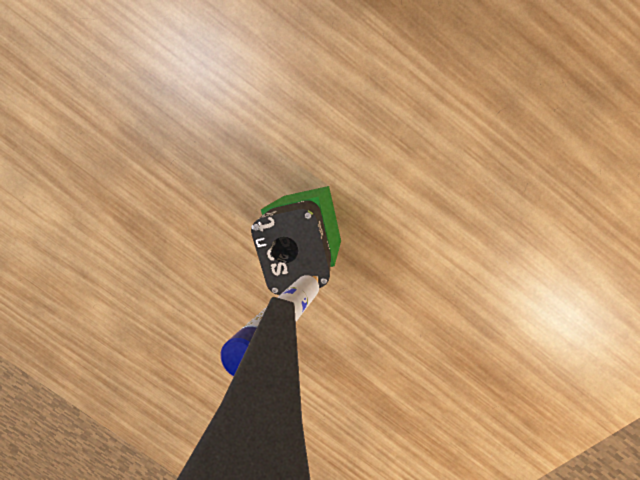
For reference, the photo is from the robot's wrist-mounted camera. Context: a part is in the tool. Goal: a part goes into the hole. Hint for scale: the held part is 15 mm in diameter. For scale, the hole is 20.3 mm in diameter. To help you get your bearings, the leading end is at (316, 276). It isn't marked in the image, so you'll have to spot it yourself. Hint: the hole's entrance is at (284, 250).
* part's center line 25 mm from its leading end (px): (307, 286)
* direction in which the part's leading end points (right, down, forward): [0.22, -0.12, 0.97]
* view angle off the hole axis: 20°
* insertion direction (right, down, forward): [0.05, -0.27, 0.96]
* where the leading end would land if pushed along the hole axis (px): (317, 271)
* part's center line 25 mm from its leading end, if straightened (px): (314, 292)
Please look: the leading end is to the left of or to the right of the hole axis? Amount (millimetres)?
right, 28 mm
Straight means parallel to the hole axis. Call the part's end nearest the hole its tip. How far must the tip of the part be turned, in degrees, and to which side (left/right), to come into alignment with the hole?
12 degrees, left
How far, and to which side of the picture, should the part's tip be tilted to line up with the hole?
12° to the left
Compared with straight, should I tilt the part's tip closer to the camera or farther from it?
Closer to the camera.
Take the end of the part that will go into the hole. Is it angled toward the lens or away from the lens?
Away from the lens
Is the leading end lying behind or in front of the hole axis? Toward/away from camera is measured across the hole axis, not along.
behind
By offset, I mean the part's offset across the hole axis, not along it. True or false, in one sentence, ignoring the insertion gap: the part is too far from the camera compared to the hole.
True, it is too far from the camera.
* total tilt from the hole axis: 12°
